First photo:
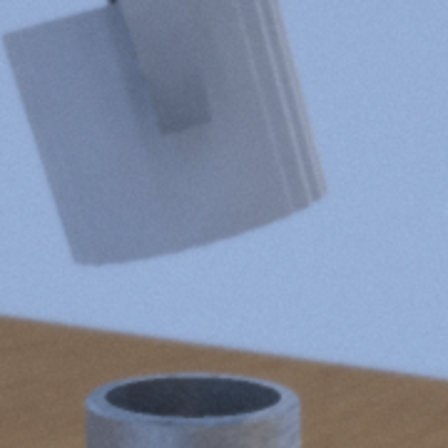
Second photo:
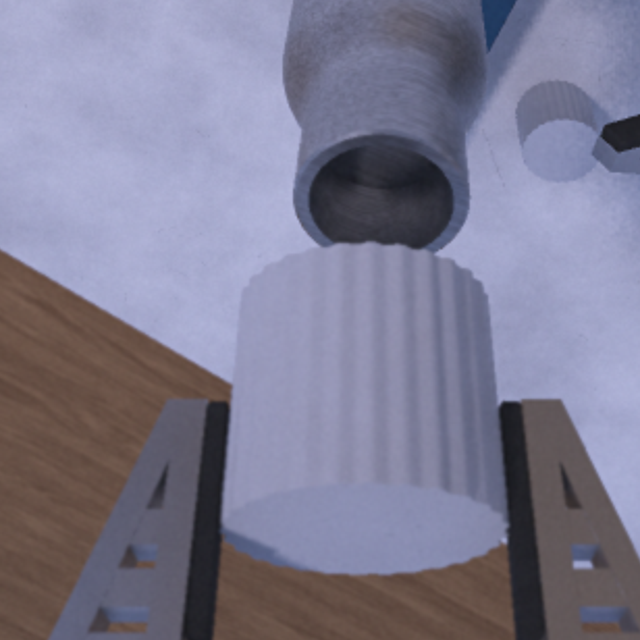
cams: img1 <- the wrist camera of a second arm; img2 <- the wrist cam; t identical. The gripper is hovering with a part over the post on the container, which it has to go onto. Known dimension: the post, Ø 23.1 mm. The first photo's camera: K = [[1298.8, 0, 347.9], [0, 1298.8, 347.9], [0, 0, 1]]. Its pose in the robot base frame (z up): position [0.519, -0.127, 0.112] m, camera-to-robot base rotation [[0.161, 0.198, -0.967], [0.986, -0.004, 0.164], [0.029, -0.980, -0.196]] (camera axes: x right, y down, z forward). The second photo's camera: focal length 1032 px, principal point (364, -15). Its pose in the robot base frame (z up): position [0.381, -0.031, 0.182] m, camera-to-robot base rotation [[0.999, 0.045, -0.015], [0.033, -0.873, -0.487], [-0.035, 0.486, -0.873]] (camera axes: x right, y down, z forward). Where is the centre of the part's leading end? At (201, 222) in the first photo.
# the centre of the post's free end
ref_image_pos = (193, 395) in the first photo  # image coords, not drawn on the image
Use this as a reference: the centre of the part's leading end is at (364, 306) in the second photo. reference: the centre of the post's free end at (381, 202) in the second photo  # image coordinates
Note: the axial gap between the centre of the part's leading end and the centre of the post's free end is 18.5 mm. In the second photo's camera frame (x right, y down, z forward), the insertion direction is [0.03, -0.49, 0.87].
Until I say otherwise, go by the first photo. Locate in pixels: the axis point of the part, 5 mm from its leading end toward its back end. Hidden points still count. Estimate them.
(188, 177)
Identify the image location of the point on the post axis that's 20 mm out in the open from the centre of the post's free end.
(194, 210)
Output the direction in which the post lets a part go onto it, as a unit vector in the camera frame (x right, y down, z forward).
[-0.03, 0.98, 0.20]
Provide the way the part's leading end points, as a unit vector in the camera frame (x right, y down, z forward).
[0.25, 0.93, 0.28]
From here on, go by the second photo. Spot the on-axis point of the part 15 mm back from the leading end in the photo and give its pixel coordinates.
(364, 441)
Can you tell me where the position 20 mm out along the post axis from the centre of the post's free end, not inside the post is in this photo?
(377, 321)
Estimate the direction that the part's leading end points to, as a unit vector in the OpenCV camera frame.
[0.00, -0.72, 0.70]
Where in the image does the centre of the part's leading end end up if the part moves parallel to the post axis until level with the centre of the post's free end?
(369, 197)
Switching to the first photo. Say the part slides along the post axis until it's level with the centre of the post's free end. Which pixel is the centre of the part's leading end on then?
(200, 392)
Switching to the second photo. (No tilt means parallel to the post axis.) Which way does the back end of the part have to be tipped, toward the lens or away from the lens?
Toward the lens
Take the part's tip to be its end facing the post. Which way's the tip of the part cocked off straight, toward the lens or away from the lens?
Toward
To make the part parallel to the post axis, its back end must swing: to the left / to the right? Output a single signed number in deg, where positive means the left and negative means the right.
2
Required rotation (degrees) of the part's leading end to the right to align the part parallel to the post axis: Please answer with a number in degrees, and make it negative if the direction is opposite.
2
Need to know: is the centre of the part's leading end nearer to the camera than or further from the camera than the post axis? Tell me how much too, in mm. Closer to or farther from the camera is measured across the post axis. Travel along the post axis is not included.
0.8 mm nearer
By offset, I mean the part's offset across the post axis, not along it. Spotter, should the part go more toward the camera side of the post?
No
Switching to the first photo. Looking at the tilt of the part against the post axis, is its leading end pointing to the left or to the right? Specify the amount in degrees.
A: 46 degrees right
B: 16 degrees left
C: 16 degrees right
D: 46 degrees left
C
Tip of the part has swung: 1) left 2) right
2
